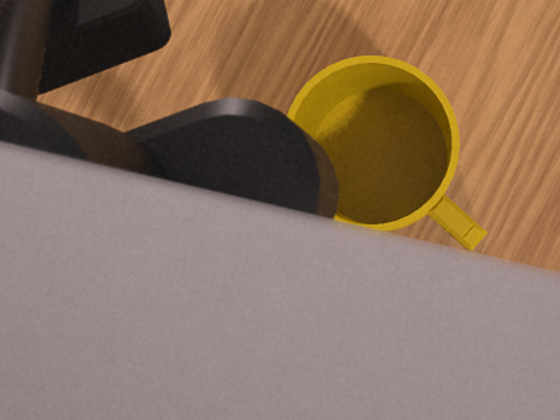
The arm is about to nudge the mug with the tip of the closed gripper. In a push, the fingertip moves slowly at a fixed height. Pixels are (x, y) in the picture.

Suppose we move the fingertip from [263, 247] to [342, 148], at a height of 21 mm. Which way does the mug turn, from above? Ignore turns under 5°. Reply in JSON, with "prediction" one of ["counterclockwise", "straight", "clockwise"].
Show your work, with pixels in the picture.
In the picture, it goes mostly up.
The center of mass is at [385, 160].
The push's line passes left of the center of mass.
Pushing up, left of the center of mass, turns it clockwise.
Answer: {"prediction": "clockwise"}
